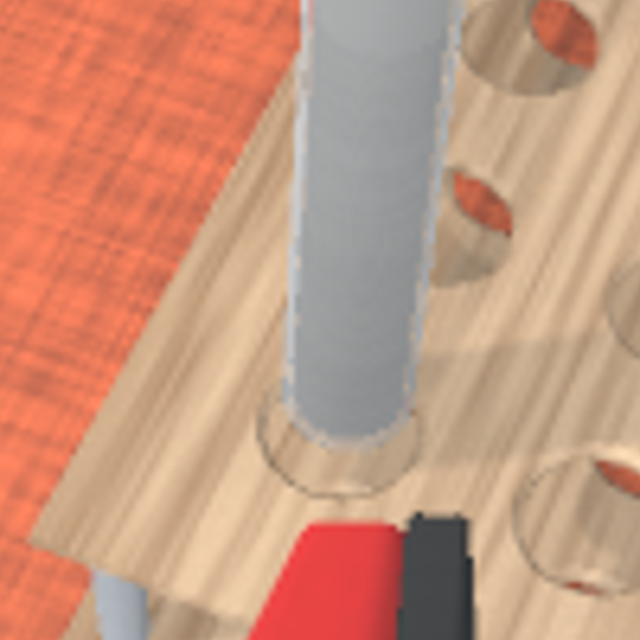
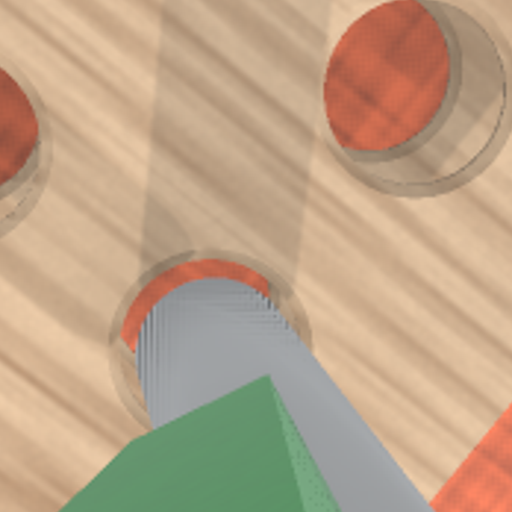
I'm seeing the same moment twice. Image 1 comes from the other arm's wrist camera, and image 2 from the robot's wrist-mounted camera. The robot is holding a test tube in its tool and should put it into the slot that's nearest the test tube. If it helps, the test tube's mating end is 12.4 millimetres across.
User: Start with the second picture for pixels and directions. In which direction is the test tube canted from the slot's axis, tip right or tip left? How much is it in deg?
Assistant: Left, 0.3°

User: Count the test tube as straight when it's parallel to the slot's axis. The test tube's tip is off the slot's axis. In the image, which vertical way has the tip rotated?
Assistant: Down

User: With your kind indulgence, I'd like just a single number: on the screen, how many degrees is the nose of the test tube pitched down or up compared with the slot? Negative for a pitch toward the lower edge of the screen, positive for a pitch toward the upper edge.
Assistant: -2.0°

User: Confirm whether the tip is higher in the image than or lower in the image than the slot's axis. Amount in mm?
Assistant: Higher, 0.5 mm
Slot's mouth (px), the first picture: (342, 425)
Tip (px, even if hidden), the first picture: (347, 400)
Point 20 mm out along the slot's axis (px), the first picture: (344, 312)
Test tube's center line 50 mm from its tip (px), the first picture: (376, 73)
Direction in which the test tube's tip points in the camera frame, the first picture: [-0.09, 0.57, 0.82]
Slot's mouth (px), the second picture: (210, 351)
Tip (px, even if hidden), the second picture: (213, 354)
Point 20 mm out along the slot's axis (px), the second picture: (230, 402)
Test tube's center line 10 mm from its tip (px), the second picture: (223, 375)
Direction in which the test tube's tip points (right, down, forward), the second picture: [-0.15, -0.25, 0.96]
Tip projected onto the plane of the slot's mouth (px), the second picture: (209, 345)
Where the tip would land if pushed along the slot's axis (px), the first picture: (346, 423)
